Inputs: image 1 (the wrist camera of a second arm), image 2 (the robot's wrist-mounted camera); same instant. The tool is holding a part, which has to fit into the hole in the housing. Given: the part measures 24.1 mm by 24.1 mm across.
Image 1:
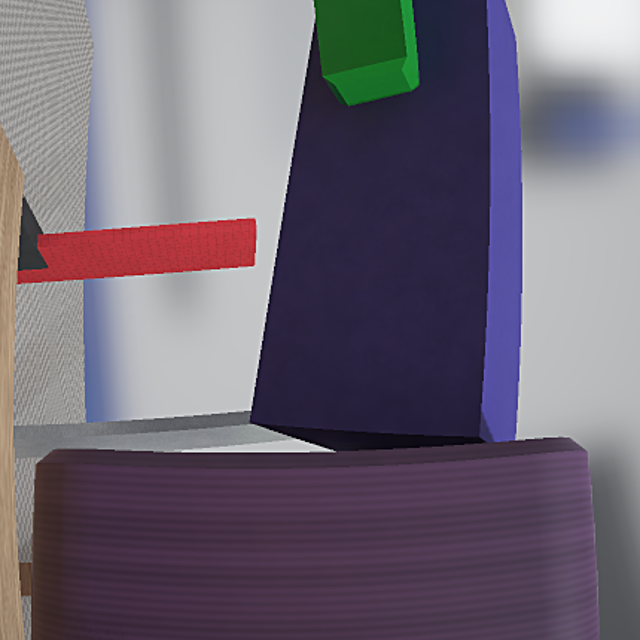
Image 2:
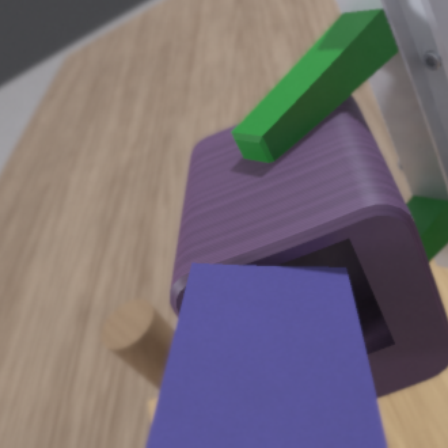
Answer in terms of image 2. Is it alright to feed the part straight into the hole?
Not yet. Swing the part's back end 9 degrees away from the viewer, pivoting on its tip. Roll it 25 degrees anticlockwise, as seen from its back end. Shift the part 5.7 mm to the right and 2.2 mm away from the viewer. Then guide it straight in.

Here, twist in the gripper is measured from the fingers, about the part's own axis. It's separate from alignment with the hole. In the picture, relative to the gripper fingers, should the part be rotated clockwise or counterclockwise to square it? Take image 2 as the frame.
It should be rotated counterclockwise.

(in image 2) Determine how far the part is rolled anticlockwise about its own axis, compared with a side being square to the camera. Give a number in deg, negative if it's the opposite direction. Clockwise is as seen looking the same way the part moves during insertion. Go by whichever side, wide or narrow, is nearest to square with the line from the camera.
-2
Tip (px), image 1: (394, 446)
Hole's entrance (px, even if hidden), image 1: (365, 470)
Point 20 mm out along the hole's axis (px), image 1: (357, 291)
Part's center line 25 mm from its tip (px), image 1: (413, 243)
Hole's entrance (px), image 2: (299, 322)
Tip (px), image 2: (265, 328)
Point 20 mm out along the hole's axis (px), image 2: (310, 412)
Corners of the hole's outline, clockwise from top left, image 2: (192, 293), (349, 237), (395, 344), (256, 390)
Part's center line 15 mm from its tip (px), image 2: (264, 386)
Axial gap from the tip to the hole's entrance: 2.9 mm
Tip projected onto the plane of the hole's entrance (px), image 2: (265, 317)
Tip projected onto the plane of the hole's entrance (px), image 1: (395, 471)
